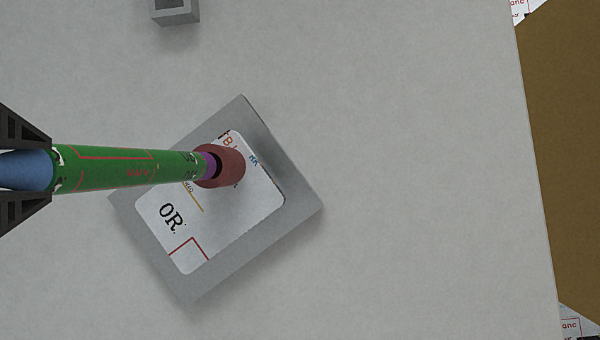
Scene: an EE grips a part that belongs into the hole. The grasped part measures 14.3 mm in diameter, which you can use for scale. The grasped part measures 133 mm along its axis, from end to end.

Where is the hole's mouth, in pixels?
x=208, y=166
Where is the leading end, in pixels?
x=204, y=165
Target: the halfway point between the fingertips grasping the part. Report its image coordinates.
x=26, y=169
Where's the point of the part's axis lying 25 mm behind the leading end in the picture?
x=182, y=166
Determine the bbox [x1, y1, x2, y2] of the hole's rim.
[194, 151, 222, 180]
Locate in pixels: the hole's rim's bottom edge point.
x=208, y=180
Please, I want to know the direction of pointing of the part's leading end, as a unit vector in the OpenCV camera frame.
[0.18, -0.02, 0.98]
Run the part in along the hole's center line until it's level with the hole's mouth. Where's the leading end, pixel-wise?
x=208, y=166
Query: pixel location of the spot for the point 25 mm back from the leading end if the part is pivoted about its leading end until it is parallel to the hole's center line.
x=186, y=165
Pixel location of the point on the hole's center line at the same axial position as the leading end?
x=204, y=165
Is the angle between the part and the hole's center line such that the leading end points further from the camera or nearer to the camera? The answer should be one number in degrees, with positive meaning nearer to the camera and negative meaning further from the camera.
5
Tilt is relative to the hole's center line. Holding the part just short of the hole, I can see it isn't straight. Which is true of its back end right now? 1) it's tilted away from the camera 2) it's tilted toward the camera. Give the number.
1
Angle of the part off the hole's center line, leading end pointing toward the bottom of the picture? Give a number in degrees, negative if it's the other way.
-1
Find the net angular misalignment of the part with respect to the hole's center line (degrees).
5°
